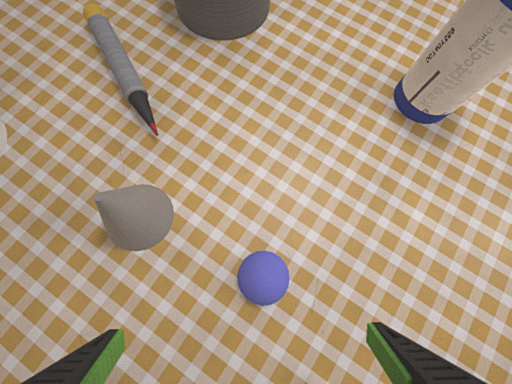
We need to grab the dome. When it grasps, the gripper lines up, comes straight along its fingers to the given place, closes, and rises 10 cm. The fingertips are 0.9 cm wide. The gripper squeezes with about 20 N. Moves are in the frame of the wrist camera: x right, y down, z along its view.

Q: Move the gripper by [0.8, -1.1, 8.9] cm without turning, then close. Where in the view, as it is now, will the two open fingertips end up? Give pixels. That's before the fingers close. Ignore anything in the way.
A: [196, 256] and [327, 254]

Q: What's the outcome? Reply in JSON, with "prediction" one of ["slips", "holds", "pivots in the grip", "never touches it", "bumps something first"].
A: {"prediction": "slips"}

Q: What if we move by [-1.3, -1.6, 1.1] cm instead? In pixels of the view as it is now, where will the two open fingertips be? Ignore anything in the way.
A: [107, 289] and [326, 284]

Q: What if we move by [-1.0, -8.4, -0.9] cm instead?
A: [83, 121] and [348, 122]

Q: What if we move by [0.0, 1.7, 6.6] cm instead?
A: [175, 307] and [324, 303]

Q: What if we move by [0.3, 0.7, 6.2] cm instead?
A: [178, 294] and [329, 290]

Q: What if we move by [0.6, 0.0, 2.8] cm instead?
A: [164, 307] and [354, 303]
